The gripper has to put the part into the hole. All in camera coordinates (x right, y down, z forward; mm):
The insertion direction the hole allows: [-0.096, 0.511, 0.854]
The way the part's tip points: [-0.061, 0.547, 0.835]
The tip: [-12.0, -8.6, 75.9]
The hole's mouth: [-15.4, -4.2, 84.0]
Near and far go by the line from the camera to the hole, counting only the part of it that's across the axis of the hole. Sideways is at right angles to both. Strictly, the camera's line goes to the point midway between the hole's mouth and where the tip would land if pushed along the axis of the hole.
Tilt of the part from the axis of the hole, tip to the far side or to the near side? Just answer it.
Near side
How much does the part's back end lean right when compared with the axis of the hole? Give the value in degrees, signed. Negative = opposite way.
-2
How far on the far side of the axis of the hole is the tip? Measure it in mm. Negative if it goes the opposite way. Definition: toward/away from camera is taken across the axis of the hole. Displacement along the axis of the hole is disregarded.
-0.7
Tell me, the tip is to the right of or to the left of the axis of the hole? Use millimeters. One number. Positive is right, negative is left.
2.4
